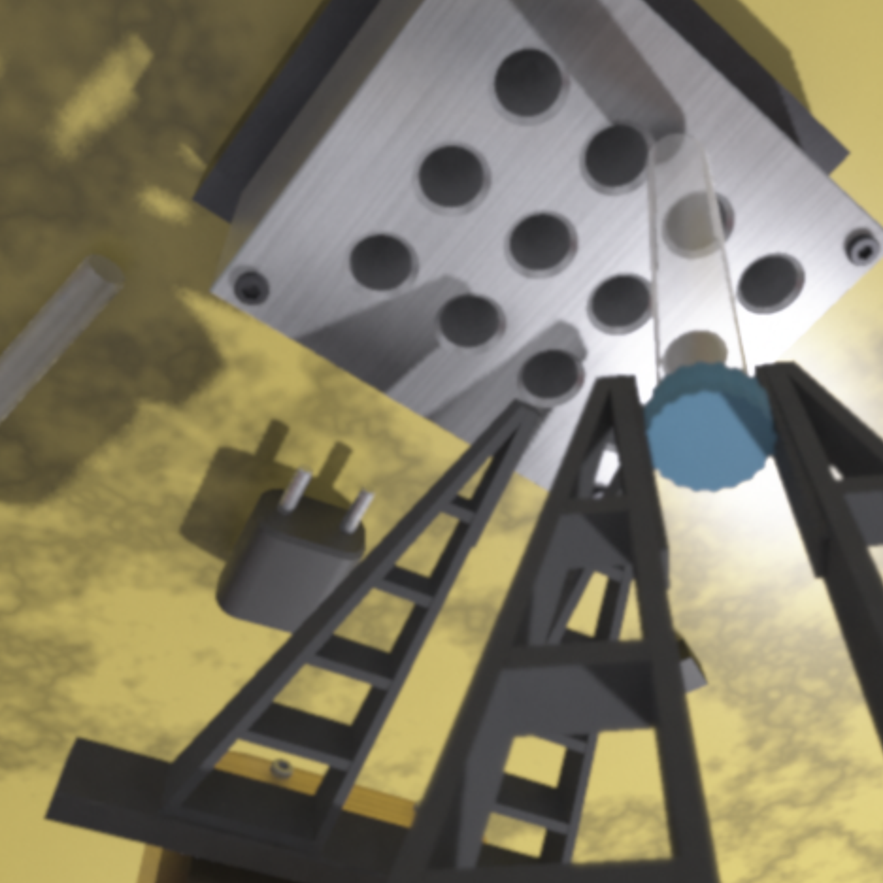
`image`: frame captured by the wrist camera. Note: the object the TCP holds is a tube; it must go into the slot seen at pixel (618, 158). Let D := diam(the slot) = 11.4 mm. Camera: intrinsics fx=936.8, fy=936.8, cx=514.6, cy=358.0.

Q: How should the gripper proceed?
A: Swing the tube's rear end 13° right, pivoting on its leading end. Shift the tube 9.6 mm left. Then slide it straight in.
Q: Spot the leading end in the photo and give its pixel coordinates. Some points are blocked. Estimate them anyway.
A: [677, 161]
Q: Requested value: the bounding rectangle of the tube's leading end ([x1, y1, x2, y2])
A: [649, 134, 705, 187]
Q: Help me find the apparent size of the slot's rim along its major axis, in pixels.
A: 67
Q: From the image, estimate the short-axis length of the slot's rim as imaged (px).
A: 60
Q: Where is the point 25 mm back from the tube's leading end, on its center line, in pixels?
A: [684, 222]
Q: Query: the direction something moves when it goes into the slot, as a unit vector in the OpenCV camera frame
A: [-0.12, -0.52, 0.84]
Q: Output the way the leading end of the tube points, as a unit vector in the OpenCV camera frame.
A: [0.10, -0.54, 0.83]
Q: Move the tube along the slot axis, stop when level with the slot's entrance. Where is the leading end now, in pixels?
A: [671, 154]
